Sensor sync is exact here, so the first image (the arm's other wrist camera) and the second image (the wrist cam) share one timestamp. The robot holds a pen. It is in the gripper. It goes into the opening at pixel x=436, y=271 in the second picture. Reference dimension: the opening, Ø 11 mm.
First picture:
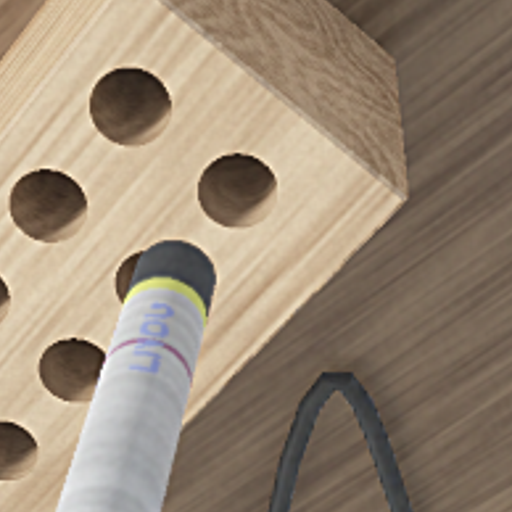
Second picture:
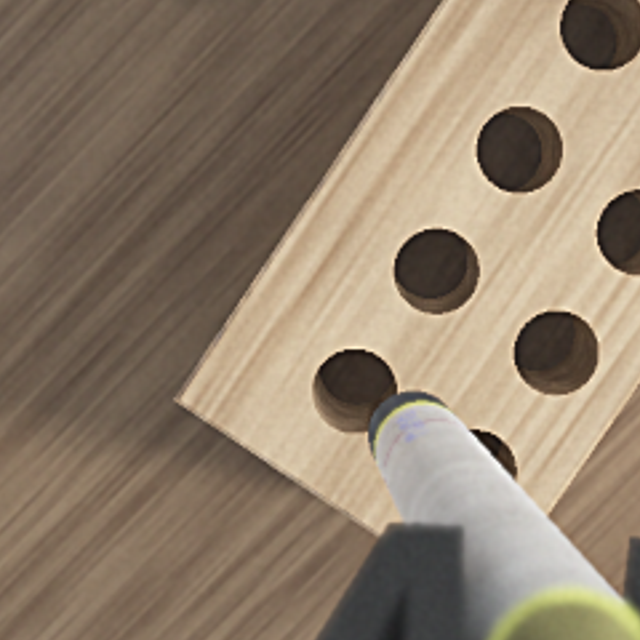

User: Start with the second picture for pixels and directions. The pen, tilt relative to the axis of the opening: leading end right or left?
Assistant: Left

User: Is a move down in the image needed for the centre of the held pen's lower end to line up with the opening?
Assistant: No

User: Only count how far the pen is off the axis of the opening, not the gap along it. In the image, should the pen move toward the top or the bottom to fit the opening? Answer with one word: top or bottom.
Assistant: top

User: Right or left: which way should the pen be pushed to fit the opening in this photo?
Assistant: It should be pushed to the right.

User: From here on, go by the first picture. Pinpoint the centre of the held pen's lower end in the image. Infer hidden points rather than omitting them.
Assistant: [176, 273]

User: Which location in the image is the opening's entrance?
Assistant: [153, 284]

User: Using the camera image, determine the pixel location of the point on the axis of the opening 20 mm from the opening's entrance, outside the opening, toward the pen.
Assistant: [142, 356]

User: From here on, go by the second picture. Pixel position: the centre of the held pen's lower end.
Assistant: [412, 433]

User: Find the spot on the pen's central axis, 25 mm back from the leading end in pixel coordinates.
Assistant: [435, 469]

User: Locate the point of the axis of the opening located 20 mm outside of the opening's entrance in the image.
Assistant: [442, 281]

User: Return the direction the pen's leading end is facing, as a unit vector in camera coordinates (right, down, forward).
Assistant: [-0.08, -0.09, 0.99]

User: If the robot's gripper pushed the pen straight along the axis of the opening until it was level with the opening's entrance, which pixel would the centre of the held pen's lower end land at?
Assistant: [407, 402]

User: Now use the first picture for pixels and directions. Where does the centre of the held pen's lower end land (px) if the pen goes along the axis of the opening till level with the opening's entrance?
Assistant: [188, 177]

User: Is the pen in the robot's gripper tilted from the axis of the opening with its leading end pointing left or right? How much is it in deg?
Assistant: 4.2° right

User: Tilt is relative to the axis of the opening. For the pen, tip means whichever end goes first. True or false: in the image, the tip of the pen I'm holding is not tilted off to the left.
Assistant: True
